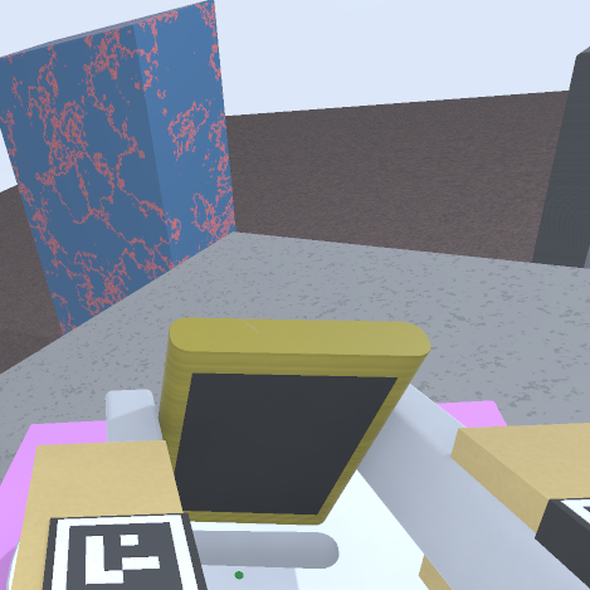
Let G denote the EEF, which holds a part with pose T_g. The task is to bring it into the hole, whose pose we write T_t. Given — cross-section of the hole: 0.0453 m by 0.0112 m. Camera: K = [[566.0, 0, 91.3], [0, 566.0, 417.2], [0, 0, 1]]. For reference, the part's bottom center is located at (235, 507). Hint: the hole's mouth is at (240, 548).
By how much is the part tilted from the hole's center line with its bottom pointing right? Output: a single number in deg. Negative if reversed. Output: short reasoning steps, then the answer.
Bottom at (235, 507)
50 mm back along its center line: (289, 359)
If it were straight, that would be at (211, 324)
The difference has a component of 70.0 px right
At about 5.72 px/mm, that's 70.0 / 5.72 = 12.2 mm
Its upper end leans asin(12.2 / 50) = 14° that way, so its bottom points left
Answer: -14

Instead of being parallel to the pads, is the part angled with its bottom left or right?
left

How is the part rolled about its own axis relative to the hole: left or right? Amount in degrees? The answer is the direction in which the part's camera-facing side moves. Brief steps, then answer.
Across its bottom, its midline runs from (147, 505) to (324, 510)
Matched to the hole, that would run from (148, 493) to (326, 523)
So it's rolled about 9° right
Answer: 9° right

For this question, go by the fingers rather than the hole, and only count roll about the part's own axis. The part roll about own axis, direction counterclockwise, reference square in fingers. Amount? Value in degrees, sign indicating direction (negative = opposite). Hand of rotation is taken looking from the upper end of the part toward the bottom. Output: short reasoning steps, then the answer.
Across its bottom, its midline runs from (147, 505) to (324, 510)
Square in the fingers, that would run from (147, 509) to (323, 506)
So it's rolled about 3° clockwise
Answer: -3

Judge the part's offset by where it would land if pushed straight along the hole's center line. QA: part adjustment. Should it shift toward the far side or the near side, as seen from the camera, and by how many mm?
Near side, 2.4 mm

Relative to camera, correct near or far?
Near

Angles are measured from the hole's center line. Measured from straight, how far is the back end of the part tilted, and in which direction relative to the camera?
14°, toward the camera

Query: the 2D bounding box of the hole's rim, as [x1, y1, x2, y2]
[151, 530, 338, 568]

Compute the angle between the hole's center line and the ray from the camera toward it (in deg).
40

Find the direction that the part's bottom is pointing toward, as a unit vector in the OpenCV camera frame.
[0.01, 0.64, 0.77]

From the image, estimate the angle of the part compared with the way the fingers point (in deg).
66

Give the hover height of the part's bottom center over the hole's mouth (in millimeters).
11.9

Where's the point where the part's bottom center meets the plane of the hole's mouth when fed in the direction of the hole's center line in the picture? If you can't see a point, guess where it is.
(240, 540)

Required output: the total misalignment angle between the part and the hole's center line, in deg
20
